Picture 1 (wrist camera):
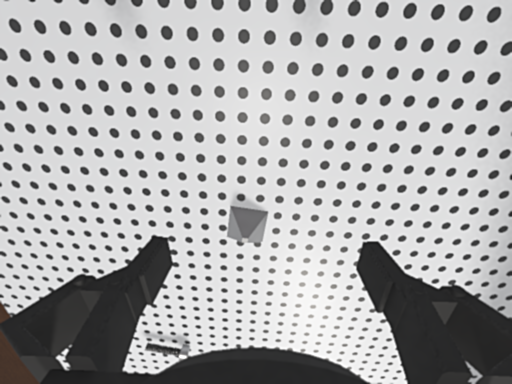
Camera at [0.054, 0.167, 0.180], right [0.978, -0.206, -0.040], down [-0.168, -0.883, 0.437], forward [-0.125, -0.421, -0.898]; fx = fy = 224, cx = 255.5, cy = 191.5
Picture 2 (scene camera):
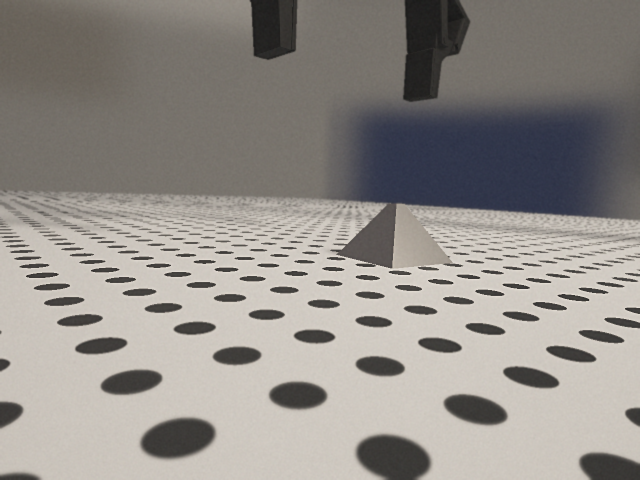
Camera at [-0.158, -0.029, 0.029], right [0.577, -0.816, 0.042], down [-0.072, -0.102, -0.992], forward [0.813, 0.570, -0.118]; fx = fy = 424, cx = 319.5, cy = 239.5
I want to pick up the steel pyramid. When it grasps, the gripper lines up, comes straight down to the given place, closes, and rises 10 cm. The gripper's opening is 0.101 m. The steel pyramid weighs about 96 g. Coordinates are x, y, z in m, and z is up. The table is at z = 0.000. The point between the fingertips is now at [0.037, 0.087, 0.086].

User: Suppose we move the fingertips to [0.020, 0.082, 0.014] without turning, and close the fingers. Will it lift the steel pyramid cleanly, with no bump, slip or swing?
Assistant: No

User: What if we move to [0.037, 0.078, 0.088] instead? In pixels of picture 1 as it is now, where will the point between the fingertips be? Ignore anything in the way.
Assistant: [266, 267]

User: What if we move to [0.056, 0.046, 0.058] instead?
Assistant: [300, 266]

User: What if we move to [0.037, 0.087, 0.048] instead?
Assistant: [263, 215]

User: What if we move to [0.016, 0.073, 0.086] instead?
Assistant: [232, 275]
